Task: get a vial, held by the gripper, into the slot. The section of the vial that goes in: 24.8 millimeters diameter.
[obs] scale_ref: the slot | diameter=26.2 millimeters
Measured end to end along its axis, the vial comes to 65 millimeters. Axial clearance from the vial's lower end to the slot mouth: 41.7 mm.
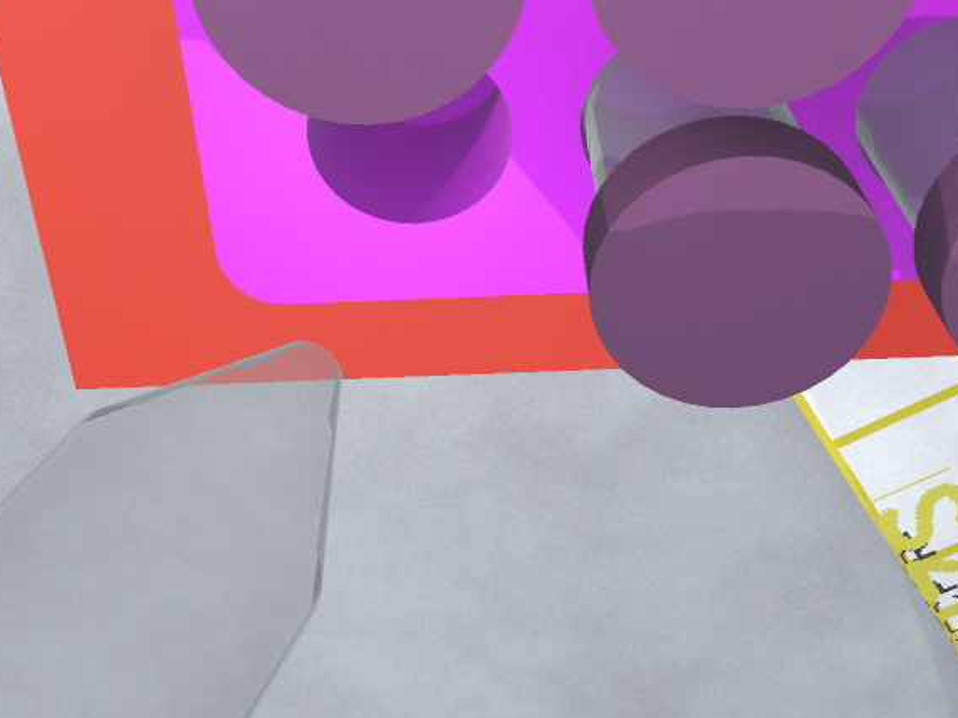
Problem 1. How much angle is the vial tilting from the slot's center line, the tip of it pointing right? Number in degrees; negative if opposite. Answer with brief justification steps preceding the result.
Tip at (312, 367)
30 mm back along its center line: (125, 605)
If it were straight, that would be at (259, 627)
The difference has a component of 138.7 px left
At about 13.62 px/mm, that's 138.7 / 13.62 = 10.2 mm
Its rear end leans asin(10.2 / 30) = 20° that way, so its tip points right
Answer: 20
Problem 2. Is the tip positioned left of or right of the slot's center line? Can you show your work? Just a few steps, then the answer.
Tip at (312, 367), slot at (409, 135)
Gap along the axis ≈ 41.7 mm
Pushed straight in, it lands at (355, 160)
Its miss has a component of 49.6 px left
Scale that way ≈ 7.84 px/mm
Offset = 49.6 / 7.84 = 6.3 mm
Answer: Left
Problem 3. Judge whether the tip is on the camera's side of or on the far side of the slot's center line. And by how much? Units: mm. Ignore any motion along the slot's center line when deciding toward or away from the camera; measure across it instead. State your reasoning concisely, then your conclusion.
Tip at (312, 367), slot at (409, 135)
Gap along the axis ≈ 41.7 mm
Pushed straight in, it lands at (355, 160)
Its miss has a component of 33.4 px away from the camera
Scale that way ≈ 6.9 px/mm
Offset = 33.4 / 6.9 = 4.8 mm
Answer: 4.8 mm to the far side
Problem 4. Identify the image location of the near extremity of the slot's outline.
(425, 42)
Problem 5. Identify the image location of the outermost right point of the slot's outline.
(510, 151)
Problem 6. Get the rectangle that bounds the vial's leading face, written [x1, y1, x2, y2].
[284, 340, 341, 394]
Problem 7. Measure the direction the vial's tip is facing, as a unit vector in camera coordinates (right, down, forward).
[0.35, -0.39, 0.85]
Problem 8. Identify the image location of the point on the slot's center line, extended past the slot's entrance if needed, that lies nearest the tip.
(385, 336)
